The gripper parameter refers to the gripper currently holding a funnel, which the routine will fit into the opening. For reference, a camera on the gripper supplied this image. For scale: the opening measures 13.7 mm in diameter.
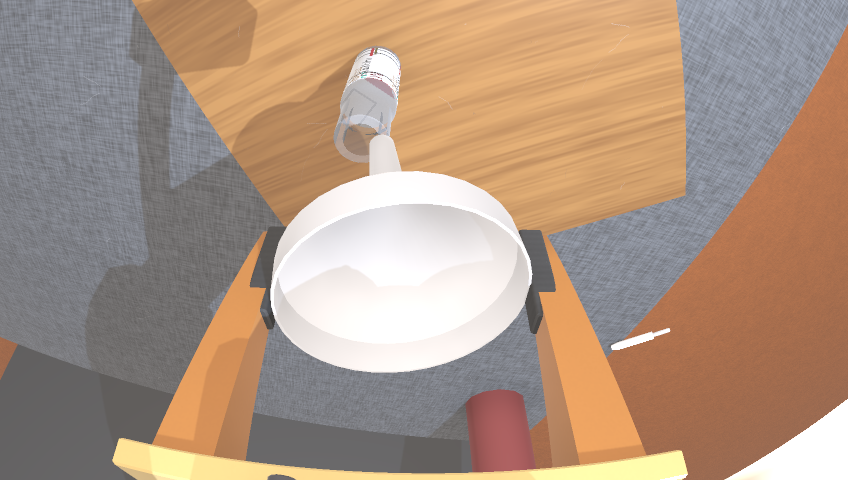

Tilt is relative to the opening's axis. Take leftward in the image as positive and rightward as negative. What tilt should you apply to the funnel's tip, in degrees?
-8°

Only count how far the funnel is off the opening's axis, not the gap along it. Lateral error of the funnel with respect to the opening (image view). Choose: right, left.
Right
